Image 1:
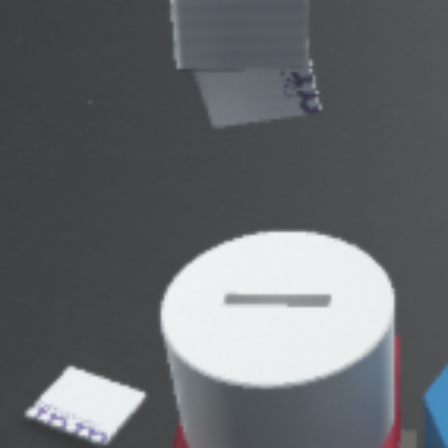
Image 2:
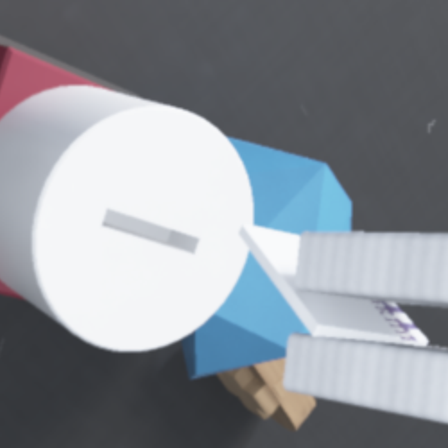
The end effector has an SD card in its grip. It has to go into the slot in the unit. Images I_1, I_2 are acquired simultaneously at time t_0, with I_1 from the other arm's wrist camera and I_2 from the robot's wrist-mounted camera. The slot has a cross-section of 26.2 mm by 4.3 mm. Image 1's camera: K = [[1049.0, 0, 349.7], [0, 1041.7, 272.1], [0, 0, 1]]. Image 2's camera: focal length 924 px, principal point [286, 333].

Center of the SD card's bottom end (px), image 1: [266, 117]
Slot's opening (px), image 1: [277, 300]
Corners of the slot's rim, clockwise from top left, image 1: [225, 293], [331, 295], [329, 306], [222, 305]
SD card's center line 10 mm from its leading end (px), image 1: [258, 87]
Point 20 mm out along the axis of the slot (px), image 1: [270, 236]
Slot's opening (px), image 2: [152, 232]
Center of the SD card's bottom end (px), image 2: [292, 239]
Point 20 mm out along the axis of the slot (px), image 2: [199, 254]
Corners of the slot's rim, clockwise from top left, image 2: [106, 207], [200, 238], [194, 255], [100, 226]
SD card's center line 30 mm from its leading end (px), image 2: [367, 332]
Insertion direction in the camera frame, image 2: [-0.61, -0.31, 0.73]
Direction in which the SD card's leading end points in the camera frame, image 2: [-0.42, -0.59, 0.69]
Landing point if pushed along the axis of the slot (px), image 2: [167, 190]
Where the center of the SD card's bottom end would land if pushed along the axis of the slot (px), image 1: [282, 273]

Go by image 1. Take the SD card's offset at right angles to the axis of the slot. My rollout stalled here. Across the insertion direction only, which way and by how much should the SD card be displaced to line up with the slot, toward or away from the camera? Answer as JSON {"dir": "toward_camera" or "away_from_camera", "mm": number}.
{"dir": "toward_camera", "mm": 9.9}

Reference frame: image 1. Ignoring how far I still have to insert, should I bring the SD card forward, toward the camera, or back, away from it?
I should bring it forward.

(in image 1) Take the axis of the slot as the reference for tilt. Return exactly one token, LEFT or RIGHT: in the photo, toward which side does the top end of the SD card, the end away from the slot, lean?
LEFT

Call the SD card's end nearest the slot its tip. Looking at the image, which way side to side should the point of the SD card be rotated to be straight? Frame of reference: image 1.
Left

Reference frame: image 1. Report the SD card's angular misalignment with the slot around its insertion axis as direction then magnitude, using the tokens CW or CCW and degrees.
CCW 7

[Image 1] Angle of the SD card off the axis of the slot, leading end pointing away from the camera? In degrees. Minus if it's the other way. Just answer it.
18

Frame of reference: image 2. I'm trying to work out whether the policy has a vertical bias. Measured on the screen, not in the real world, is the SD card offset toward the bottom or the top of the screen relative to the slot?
Top

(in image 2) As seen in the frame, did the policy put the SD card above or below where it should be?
Above
